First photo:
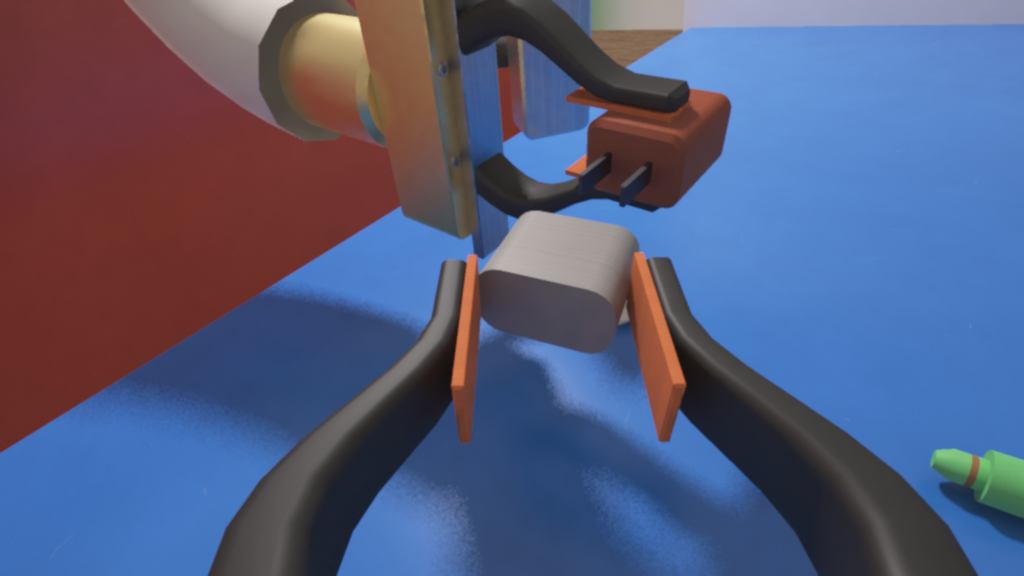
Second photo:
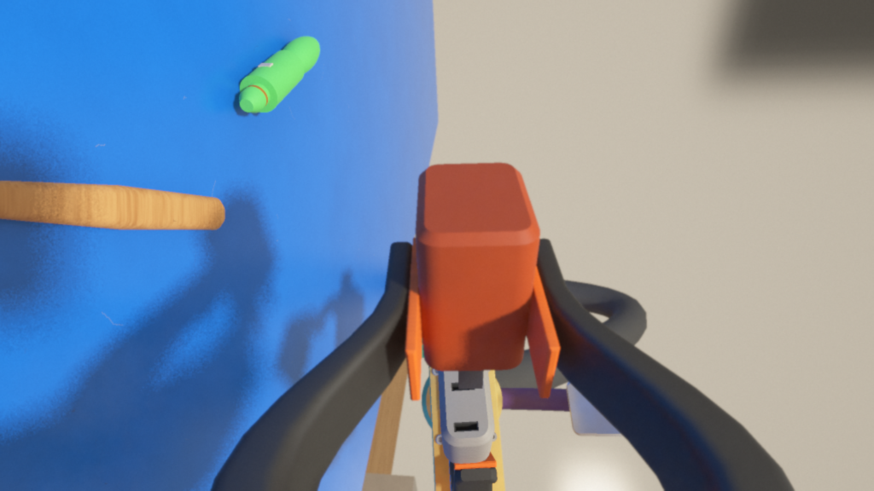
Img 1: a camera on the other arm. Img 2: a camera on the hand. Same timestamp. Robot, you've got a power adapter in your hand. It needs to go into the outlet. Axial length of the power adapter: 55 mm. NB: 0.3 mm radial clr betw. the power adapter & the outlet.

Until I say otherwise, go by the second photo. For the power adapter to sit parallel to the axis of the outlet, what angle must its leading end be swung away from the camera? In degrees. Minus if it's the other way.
15.3
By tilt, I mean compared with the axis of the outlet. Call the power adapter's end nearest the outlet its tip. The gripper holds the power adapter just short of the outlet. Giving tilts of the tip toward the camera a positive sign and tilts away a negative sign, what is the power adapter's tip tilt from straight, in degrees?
+15.3°
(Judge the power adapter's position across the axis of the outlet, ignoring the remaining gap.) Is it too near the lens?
No
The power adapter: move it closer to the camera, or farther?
Closer
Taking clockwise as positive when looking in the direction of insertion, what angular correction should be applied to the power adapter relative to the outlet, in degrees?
-1.7°
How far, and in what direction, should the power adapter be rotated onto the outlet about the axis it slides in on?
1.7 degrees counterclockwise
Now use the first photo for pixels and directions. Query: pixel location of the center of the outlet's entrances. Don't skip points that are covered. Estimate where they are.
(565, 243)
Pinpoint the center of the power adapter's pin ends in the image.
(600, 191)
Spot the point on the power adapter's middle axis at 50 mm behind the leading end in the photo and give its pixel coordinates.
(676, 126)
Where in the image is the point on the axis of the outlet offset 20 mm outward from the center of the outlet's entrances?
(587, 203)
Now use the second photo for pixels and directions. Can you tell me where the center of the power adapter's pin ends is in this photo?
(468, 367)
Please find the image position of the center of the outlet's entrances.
(464, 405)
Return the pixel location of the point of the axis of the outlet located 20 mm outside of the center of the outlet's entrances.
(464, 382)
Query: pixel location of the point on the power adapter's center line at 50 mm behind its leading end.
(473, 214)
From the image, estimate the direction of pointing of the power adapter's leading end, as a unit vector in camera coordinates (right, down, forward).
[0.03, 0.80, 0.60]
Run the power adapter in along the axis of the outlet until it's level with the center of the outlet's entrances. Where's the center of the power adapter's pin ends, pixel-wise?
(467, 399)
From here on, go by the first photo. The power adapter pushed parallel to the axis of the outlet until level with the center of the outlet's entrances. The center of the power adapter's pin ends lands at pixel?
(574, 241)
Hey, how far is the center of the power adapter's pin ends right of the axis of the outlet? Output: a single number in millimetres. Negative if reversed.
1.5
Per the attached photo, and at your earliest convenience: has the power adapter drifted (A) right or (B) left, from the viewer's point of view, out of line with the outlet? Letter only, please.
A
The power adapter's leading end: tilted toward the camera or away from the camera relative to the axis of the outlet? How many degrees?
away, 6.9°
